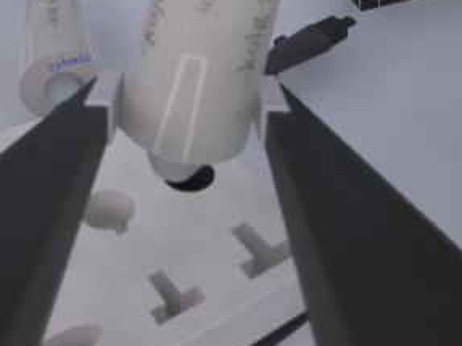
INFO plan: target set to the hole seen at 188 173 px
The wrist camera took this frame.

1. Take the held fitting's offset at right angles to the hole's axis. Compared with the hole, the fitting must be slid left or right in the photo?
Right
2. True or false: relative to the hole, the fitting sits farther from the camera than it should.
False
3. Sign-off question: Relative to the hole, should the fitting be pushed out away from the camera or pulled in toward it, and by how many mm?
Out away from the camera, 20.6 mm
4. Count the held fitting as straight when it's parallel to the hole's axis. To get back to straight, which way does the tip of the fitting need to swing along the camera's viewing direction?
Away from the camera
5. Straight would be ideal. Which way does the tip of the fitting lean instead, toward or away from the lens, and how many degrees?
Toward the lens, 4°
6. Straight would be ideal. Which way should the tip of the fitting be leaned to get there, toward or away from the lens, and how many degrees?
Away from the lens, 4°
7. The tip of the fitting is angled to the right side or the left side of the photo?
It is angled to the left side.
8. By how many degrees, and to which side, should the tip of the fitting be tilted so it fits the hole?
11° to the right
